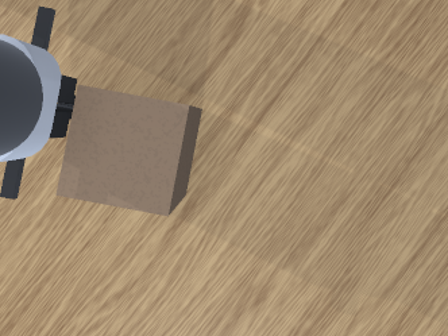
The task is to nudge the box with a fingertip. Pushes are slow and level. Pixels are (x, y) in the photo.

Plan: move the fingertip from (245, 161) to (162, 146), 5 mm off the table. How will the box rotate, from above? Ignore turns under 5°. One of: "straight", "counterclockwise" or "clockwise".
straight
